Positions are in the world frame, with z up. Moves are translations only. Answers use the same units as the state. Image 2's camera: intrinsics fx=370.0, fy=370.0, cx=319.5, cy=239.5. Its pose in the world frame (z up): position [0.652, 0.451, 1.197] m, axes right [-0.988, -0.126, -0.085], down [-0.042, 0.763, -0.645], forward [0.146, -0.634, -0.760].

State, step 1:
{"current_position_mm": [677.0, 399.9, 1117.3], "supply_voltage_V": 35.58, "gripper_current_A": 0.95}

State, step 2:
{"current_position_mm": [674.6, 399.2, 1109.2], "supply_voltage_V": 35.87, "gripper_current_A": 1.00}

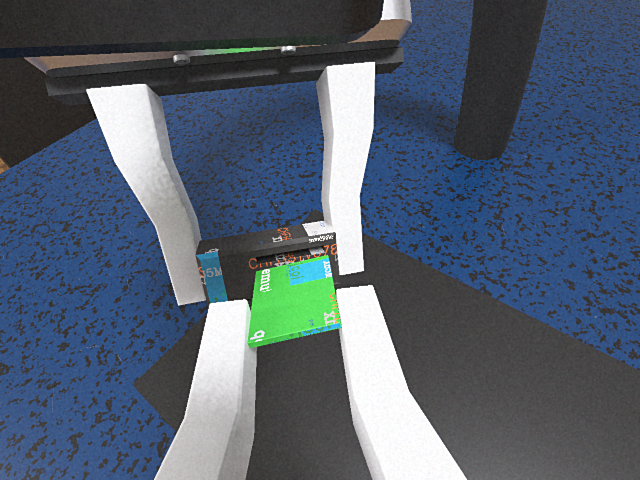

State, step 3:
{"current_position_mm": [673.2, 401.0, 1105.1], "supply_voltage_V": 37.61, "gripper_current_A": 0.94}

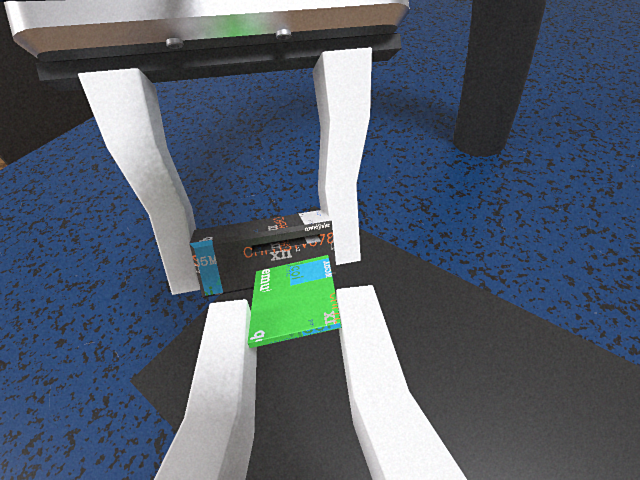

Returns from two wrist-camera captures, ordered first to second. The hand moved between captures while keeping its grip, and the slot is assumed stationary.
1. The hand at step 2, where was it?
[674.6, 399.2, 1109.2]

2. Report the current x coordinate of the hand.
673.2 mm

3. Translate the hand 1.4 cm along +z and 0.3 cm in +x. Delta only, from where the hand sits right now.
[3.0, 0.0, 14.0]

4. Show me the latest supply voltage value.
37.61 V
